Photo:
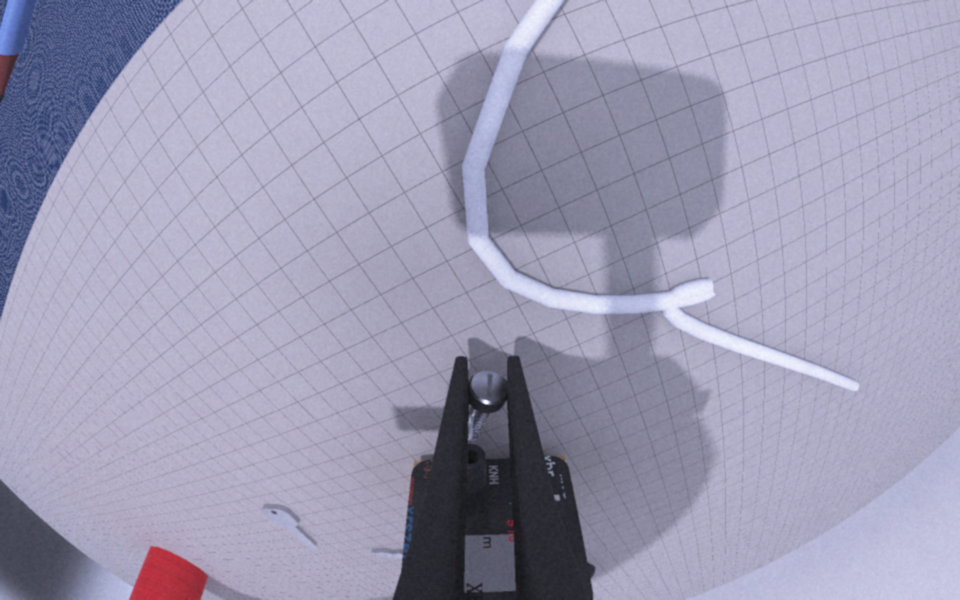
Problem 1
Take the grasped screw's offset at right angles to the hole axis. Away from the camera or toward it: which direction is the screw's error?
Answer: Away from the camera.

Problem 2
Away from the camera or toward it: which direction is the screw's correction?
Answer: Toward the camera.

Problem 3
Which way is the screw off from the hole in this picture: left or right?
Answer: right

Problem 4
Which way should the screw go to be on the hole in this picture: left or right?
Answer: left

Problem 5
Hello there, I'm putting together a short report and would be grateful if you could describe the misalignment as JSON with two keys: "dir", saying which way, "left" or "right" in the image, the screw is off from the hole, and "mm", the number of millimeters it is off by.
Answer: {"dir": "right", "mm": 1}

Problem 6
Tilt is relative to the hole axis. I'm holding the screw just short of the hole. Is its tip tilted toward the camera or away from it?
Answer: Away from the camera.

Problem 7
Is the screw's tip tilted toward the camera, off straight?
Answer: No.

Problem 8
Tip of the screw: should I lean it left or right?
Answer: Right.
